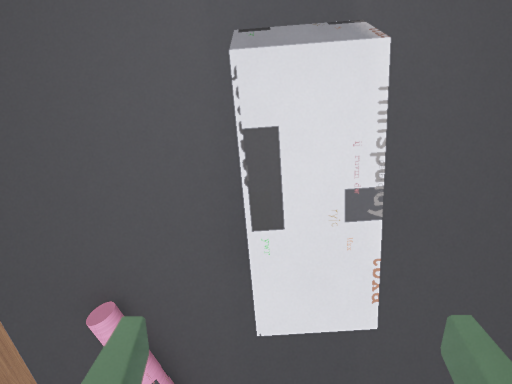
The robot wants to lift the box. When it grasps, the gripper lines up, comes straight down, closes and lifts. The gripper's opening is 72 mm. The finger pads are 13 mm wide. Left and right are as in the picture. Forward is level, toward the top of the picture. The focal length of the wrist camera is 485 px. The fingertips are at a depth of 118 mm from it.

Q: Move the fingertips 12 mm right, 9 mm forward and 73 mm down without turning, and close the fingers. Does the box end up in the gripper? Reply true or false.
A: true

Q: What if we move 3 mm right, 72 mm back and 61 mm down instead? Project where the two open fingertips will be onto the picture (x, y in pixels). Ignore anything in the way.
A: (199, 363) and (370, 362)

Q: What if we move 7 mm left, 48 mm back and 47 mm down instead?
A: (166, 343) and (358, 342)

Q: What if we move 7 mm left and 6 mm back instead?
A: (121, 353) and (411, 351)
